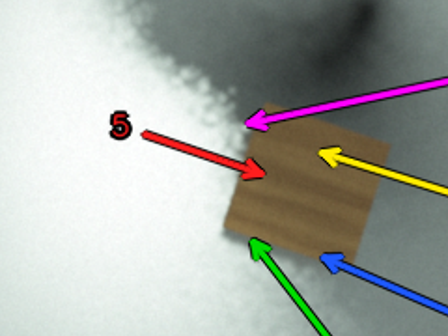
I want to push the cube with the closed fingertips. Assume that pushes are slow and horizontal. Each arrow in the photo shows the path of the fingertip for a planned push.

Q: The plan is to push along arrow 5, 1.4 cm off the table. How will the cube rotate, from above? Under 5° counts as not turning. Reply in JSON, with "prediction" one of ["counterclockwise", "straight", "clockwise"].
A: {"prediction": "straight"}
